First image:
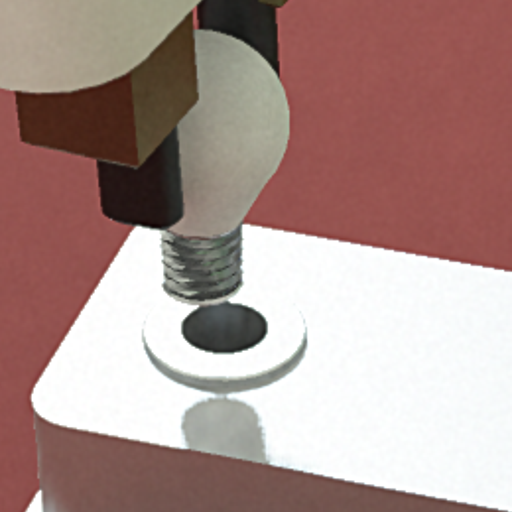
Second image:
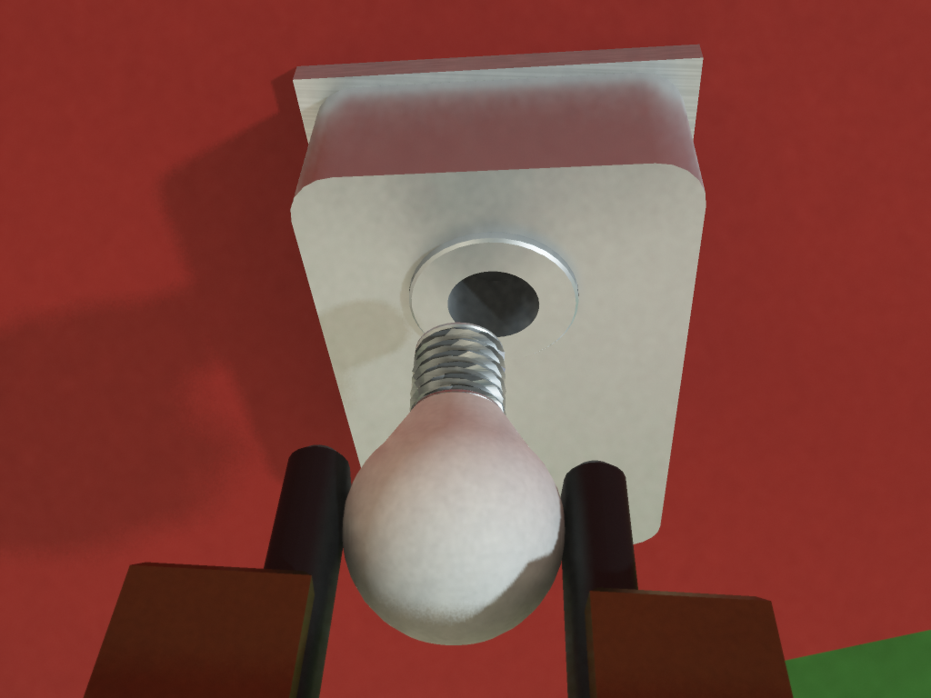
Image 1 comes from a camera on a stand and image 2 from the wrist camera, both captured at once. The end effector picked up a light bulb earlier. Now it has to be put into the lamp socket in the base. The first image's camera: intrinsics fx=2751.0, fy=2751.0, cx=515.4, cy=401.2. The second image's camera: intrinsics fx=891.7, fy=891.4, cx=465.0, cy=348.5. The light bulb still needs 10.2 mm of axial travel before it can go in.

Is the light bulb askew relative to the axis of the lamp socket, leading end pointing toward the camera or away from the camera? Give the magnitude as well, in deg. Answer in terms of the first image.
Toward, 1°
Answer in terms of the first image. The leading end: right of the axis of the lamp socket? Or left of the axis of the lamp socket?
Left
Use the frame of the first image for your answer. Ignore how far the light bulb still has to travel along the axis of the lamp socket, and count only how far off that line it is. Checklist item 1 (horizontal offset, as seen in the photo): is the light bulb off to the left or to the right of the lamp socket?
Left
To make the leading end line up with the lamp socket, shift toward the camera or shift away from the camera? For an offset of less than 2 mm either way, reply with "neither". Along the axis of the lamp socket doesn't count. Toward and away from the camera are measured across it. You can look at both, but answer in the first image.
Away
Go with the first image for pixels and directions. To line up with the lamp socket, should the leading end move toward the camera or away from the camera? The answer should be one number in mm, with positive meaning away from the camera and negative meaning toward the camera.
+3
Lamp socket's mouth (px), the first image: (224, 327)
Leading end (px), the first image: (202, 284)
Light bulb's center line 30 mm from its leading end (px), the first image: (198, 99)
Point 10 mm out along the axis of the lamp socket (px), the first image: (223, 271)
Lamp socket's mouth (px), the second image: (493, 305)
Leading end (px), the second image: (459, 351)
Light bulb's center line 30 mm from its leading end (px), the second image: (452, 556)
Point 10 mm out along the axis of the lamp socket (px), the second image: (491, 358)
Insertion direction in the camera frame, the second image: [0.04, -0.73, 0.68]
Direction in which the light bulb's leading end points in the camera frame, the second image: [0.02, -0.73, 0.68]
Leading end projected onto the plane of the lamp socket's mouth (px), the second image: (462, 297)
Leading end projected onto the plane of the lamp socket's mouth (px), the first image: (203, 342)
